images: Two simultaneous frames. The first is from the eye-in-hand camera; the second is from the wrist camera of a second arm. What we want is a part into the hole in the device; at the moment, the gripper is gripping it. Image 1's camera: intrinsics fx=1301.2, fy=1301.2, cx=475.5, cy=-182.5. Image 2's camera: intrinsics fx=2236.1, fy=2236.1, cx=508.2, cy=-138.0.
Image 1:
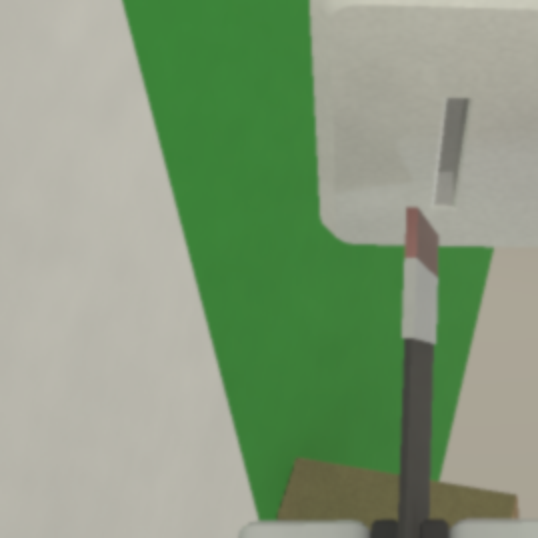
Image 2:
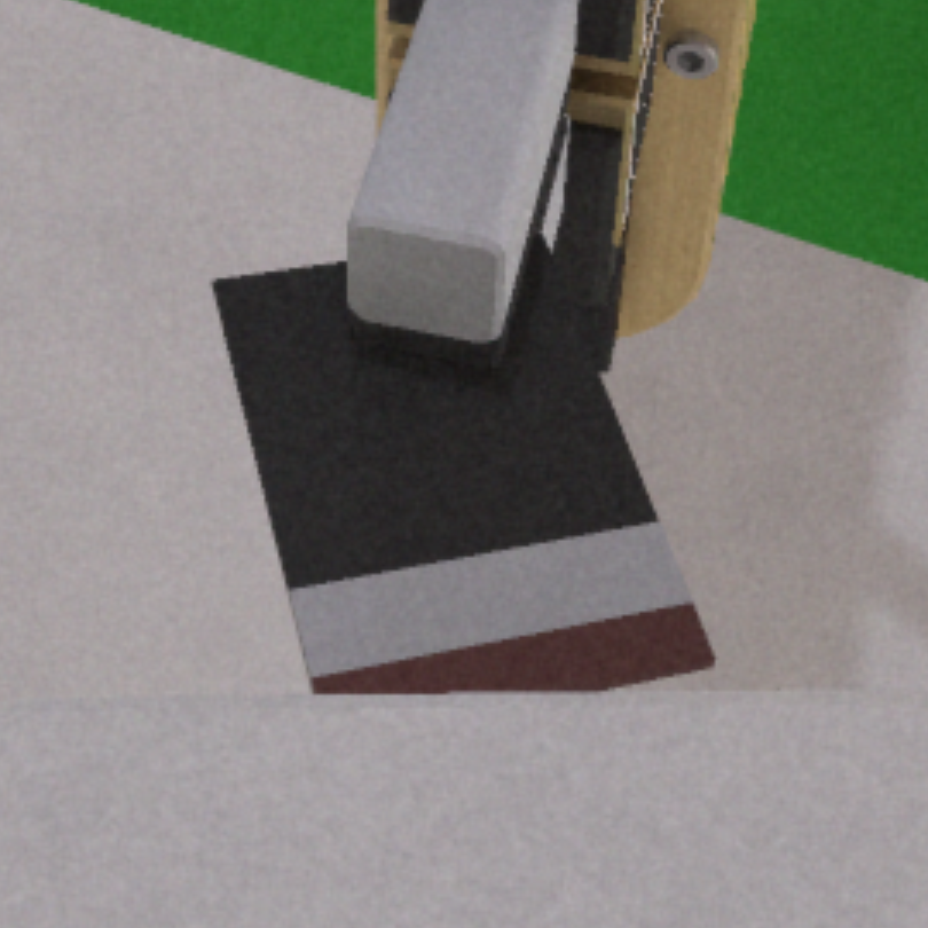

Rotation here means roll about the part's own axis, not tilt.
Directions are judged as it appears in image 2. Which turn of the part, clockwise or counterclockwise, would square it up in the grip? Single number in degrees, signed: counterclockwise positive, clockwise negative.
+5.2
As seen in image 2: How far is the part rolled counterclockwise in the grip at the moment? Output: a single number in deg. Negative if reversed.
-5.2
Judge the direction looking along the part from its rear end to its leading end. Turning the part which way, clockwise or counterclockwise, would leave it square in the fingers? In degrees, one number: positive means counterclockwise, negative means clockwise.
-5.2
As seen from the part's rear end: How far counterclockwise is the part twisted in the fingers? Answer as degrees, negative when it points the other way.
+5.2
